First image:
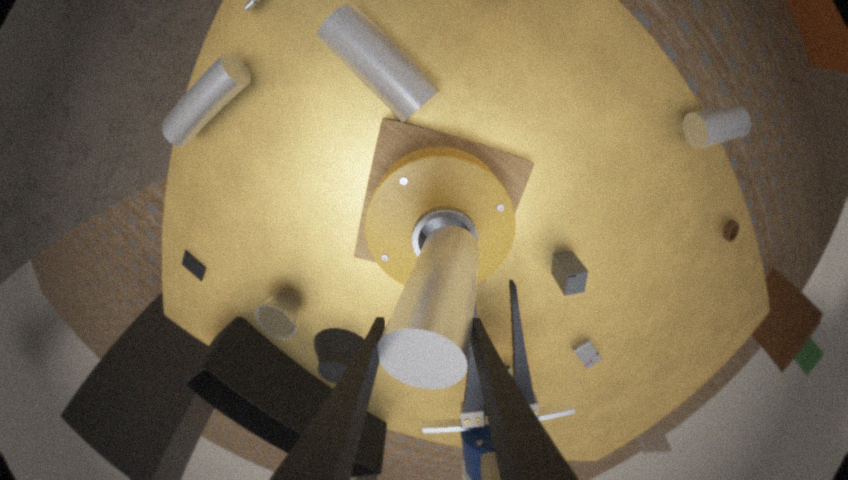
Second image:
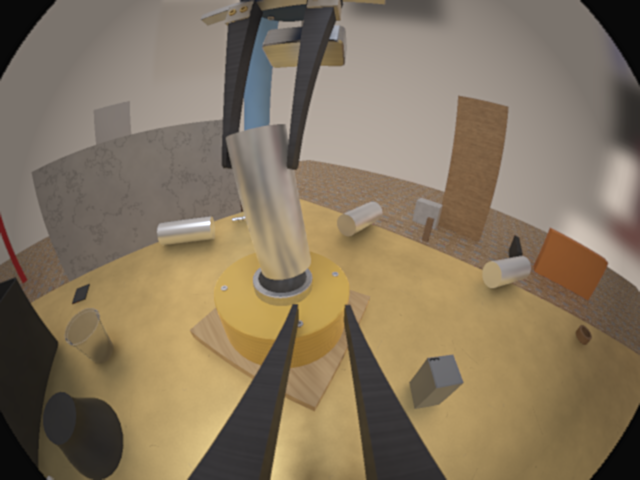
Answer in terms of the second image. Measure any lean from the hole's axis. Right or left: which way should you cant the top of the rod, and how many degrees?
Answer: Right, 9.9 degrees
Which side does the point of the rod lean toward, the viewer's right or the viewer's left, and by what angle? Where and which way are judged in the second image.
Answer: The viewer's right, 9.9°
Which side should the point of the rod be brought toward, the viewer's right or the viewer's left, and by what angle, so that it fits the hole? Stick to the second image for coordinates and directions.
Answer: The viewer's left, 9.9°
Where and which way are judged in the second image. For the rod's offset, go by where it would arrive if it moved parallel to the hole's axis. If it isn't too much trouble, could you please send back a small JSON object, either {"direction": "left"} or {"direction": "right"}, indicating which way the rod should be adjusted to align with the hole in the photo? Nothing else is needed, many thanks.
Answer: {"direction": "left"}
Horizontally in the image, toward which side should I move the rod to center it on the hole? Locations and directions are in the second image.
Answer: The left.
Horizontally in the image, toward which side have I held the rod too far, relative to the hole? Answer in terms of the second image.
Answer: The right.
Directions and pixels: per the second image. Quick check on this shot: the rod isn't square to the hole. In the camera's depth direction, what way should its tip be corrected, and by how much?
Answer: Away from the camera, 4.3°
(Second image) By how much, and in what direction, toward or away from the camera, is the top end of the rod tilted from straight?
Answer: 4.3° away from the camera
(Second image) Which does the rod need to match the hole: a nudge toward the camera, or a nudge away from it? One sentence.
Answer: It needs a nudge away from the camera.
